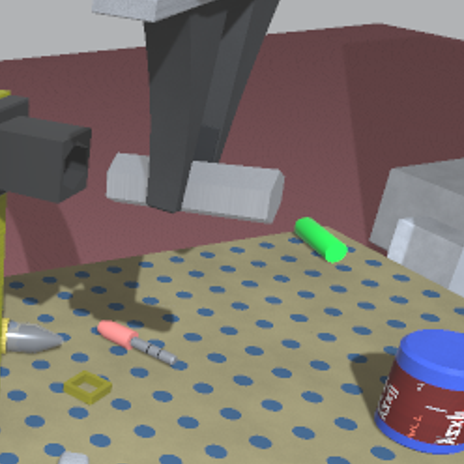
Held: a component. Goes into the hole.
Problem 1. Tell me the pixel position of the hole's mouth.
(75, 165)
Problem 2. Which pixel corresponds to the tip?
(115, 177)
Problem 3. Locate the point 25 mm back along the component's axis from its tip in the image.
(179, 185)
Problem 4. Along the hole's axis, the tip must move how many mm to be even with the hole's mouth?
20.0 mm
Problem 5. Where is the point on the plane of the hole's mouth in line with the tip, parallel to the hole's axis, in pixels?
(70, 168)
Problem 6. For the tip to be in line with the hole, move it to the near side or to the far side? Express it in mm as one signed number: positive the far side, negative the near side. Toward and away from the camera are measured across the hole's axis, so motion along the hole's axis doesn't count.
3.6
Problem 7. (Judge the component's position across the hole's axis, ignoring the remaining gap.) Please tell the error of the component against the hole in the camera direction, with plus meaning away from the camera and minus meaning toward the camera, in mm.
-3.6 mm
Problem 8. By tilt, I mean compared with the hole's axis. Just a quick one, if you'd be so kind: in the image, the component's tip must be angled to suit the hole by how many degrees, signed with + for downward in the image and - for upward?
-4°
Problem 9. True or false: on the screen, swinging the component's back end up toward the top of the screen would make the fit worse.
True
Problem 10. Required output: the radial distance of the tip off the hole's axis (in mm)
3.8
